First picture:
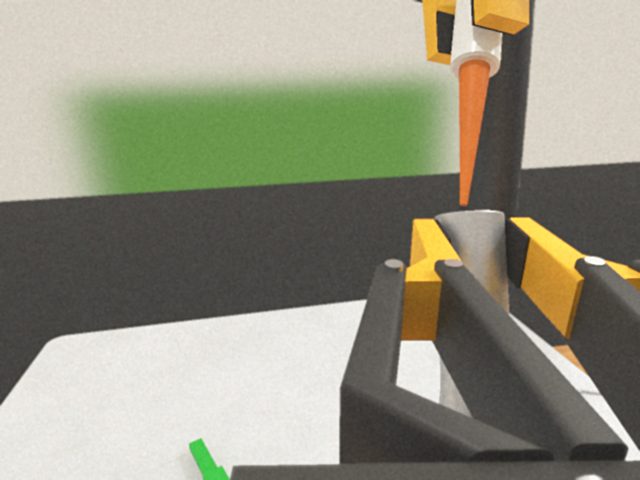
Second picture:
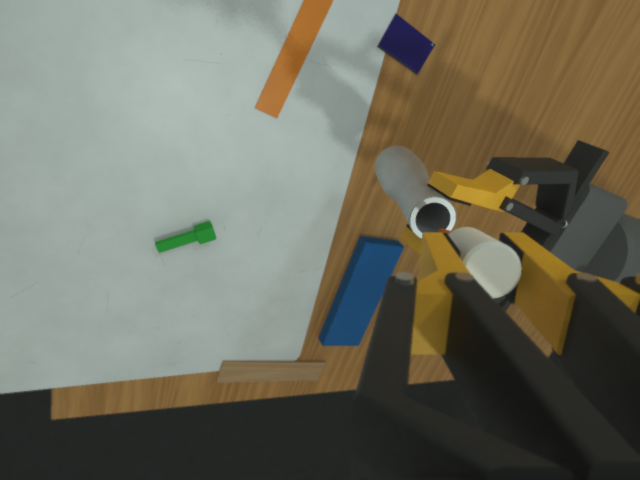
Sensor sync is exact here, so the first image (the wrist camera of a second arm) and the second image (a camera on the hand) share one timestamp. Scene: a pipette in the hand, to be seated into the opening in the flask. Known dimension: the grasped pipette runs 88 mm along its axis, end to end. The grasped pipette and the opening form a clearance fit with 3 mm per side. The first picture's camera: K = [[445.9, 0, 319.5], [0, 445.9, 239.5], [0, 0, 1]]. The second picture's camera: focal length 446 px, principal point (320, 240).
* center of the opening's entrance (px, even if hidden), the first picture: (468, 215)
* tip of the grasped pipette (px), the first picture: (463, 204)
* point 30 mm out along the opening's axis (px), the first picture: (464, 130)
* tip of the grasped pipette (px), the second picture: (440, 230)
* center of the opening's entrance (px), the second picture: (432, 219)
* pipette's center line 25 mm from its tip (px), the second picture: (450, 238)
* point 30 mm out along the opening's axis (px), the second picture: (449, 242)
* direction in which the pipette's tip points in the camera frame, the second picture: [0.09, -0.16, 0.98]
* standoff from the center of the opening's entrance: 3 mm
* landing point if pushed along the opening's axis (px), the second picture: (438, 228)
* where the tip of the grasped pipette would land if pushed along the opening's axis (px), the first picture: (464, 213)
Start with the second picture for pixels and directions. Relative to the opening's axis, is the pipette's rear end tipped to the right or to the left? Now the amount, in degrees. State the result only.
5.0 deg left
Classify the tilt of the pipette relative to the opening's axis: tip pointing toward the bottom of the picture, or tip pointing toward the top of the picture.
down
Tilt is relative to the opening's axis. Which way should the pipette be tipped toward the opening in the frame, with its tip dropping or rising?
rising
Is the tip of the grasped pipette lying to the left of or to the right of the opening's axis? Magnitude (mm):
3 mm right
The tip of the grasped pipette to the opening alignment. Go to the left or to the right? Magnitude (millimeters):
3 mm left
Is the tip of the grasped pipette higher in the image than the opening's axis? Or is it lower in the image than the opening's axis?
lower
